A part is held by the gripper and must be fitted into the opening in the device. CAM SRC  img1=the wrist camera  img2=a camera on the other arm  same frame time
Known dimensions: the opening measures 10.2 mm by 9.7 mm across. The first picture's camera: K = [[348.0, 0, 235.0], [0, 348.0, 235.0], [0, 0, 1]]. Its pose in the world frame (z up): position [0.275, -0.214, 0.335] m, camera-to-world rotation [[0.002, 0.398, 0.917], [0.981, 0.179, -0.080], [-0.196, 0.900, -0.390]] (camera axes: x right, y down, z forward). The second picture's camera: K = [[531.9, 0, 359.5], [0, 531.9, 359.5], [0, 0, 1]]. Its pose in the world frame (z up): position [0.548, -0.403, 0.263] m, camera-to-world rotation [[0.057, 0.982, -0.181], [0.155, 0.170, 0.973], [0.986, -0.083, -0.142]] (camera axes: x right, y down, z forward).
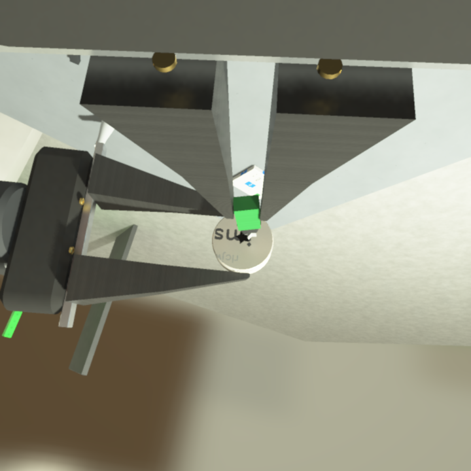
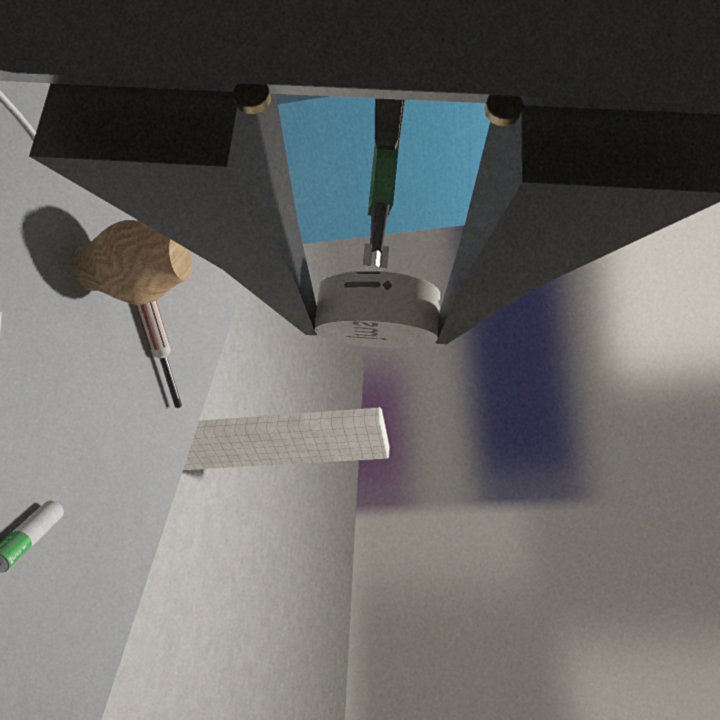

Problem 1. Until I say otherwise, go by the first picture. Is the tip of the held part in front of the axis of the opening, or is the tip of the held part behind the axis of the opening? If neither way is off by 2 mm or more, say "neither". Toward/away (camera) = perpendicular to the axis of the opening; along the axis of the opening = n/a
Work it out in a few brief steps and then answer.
The first picture: tip at (250,233), opening at (242,236)
The second picture: tip at (374,268), opening at (372,290)
Let g be the gap along the axis, d the offset away from the first picture's camera, and s the offset to the right in the first picture
s ≈ 4.8 mm
In the first picture it looks 2.3 mm out along the axis: 0.27 g + 0.96 d - 0.04 s = 2.3
In the second picture it looks 7.8 mm out along the axis: 0.96 g + 0.01 d - 0.29 s = 7.8
Solving: g = 9.6 mm, d = -0.1 mm
Answer: neither
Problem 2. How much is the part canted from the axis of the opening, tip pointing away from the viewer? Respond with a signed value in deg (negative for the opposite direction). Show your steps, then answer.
If it were straight, the part would be seen about 16° from end-on
It's seen about 15° from end-on
Its rear end leans 16 - 15 = 1° toward the viewer, so its tip points away from the viewer
Answer: 1
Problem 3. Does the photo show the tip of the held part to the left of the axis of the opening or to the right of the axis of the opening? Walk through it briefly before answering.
Tip at (250,233), opening at (242,236)
Gap along the axis ≈ 9.6 mm
Pushed straight in, it lands at (250,237)
Its miss has a component of 7.1 px to the right
Scale that way ≈ 1.48 px/mm
Offset = 7.1 / 1.48 = 4.8 mm
Answer: Right
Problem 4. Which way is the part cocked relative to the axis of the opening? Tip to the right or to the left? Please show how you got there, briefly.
Tip at (250,233)
50 mm back along its center line: (246,207)
If it were straight, that would be at (251,205)
The difference has a component of 4.4 px to the left
At about 1.96 px/mm, that's 4.4 / 1.96 = 2.2 mm
Its rear end leans asin(2.2 / 50) = 3° that way, so its tip points to the right
Answer: Right
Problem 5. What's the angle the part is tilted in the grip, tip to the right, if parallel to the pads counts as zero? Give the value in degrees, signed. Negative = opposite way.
3
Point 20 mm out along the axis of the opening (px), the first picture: (242,228)
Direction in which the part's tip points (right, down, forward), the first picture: [0.07, 0.25, 0.96]
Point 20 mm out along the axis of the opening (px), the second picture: (376,235)
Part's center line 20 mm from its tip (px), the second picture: (379,214)
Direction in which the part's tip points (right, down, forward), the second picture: [-0.10, 0.99, -0.12]
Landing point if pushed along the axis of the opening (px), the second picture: (372,293)
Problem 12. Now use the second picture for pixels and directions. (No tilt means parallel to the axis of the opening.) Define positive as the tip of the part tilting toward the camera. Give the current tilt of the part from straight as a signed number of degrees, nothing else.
-3
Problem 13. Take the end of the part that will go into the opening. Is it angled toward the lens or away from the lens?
Away from the lens
